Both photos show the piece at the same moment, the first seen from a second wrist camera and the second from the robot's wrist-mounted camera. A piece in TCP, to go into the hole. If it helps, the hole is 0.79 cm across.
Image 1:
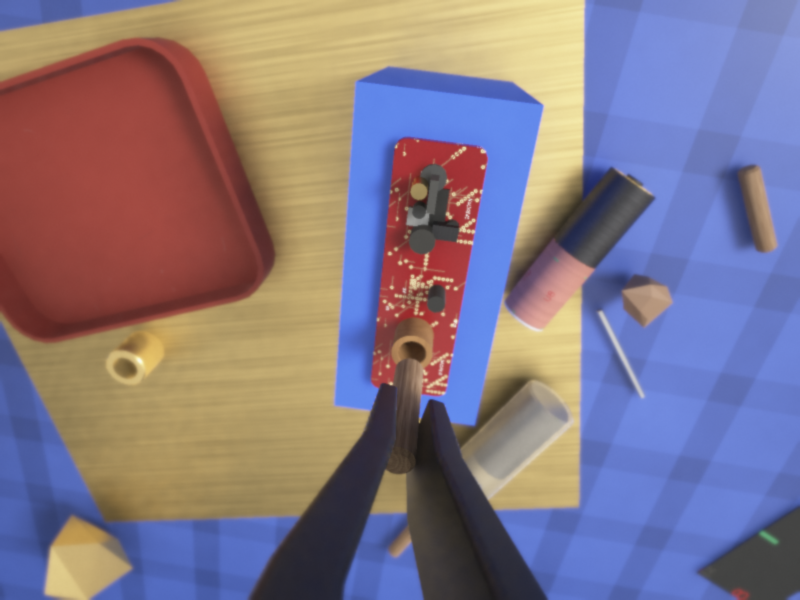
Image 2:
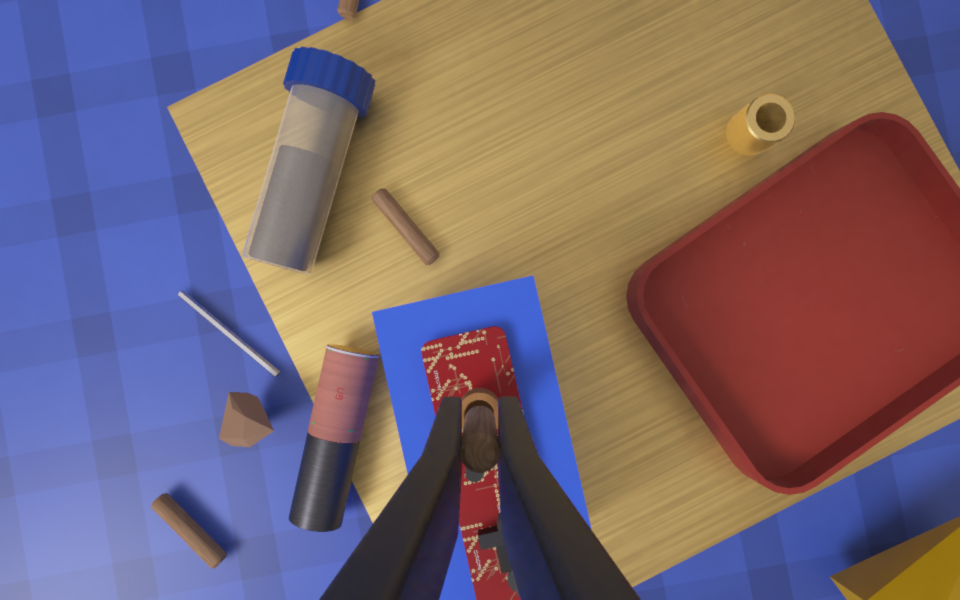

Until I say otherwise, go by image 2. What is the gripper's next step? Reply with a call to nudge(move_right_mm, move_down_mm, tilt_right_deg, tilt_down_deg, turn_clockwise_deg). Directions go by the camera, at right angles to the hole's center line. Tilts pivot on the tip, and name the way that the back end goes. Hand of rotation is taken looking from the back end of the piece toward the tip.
nudge(-0.1, -0.1, 0, 0, 0)
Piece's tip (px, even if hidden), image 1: [409, 368]
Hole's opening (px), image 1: [411, 353]
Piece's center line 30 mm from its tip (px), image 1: [400, 442]
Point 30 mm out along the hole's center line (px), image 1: [403, 420]
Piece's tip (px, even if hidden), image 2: [480, 420]
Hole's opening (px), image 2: [479, 415]
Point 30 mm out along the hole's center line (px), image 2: [479, 437]
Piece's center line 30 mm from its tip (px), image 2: [480, 446]
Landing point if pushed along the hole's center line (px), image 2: [480, 415]
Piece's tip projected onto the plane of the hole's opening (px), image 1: [411, 353]
